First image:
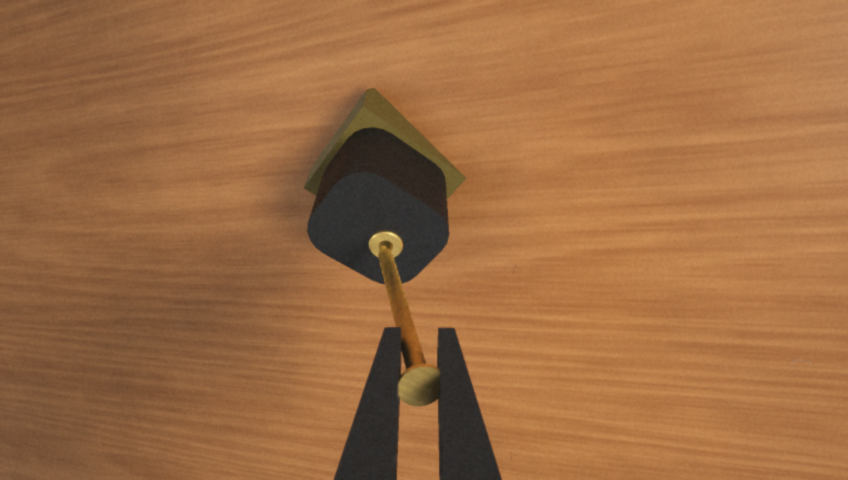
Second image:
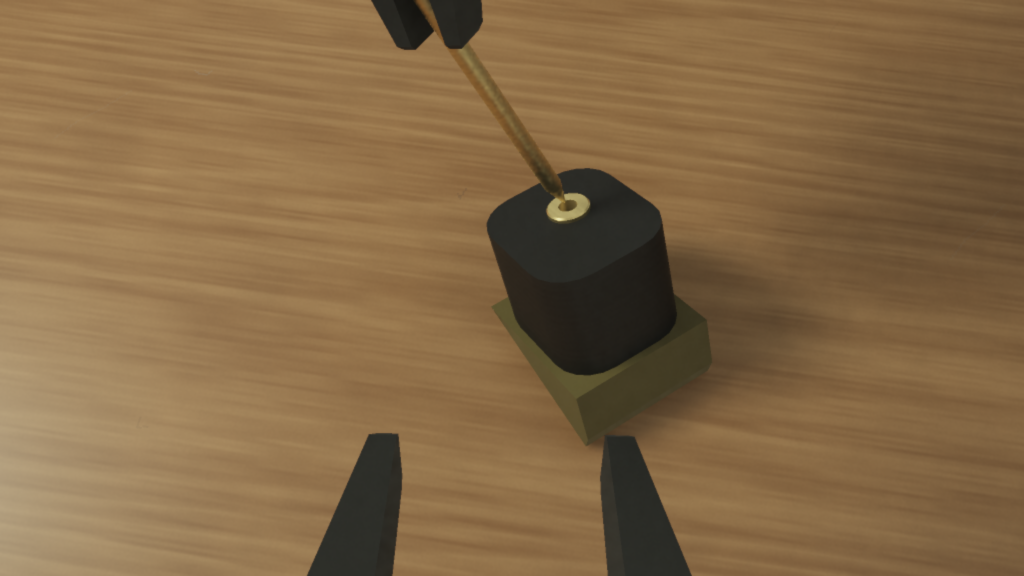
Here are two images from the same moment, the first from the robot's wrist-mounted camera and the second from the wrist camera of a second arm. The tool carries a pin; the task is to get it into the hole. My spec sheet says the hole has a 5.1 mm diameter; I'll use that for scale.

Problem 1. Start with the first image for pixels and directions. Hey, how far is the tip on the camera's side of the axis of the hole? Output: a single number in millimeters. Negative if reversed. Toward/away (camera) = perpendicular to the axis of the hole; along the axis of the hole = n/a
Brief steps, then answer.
The first image: tip at (382, 246), hole at (385, 246)
The second image: tip at (564, 202), hole at (567, 205)
Let g be the gap along the axis, d the offset away from the first image's camera, and s the offset to the right in the first image
s ≈ -0.9 mm
In the first image it looks 0.0 mm out along the axis: 0.61 g + 0.79 d = 0.0
In the second image it looks 1.1 mm out along the axis: 0.82 g + 0.47 d + 0.34 s = 1.1
Solving: g = 3.1 mm, d = -2.4 mm
Final answer: 2.4
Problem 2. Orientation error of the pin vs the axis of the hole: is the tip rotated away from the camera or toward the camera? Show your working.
Tip at (382, 246)
50 mm back along its center line: (405, 329)
If it were straight, that would be at (370, 366)
The difference has a component of 33.5 px toward the camera
At about 2.72 px/mm, that's 33.5 / 2.72 = 12.3 mm
Its tail end leans asin(12.3 / 50) = 14° that way, so its tip points away from the camera
Final answer: Away
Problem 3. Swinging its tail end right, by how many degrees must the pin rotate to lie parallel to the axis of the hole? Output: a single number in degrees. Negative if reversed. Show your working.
Tip at (382, 246)
50 mm back along its center line: (405, 329)
If it were straight, that would be at (370, 366)
The difference has a component of 31.2 px right
At about 4.04 px/mm, that's 31.2 / 4.04 = 7.7 mm
Its tail end leans asin(7.7 / 50) = 9° that way, so its tip points left
Final answer: -9
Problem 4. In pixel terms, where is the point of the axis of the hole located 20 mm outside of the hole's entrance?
(381, 286)
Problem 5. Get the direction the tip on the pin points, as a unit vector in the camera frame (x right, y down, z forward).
[-0.19, -0.40, 0.90]
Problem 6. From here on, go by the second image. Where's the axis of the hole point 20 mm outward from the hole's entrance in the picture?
(552, 140)
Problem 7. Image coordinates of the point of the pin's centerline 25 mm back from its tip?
(518, 134)
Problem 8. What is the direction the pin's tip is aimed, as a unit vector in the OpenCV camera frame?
[0.48, 0.57, 0.67]
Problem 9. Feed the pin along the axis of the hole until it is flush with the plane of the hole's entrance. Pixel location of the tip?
(566, 211)
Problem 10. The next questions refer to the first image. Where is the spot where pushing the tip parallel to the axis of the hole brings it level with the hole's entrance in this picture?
(383, 240)
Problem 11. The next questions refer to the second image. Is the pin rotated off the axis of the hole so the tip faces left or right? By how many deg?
16° right
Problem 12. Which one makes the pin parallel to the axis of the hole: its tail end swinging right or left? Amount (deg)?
16° right
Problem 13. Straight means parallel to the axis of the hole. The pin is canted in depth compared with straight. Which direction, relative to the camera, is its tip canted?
Away from the camera
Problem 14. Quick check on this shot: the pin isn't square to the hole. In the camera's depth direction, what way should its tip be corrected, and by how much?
Toward the camera, 7°
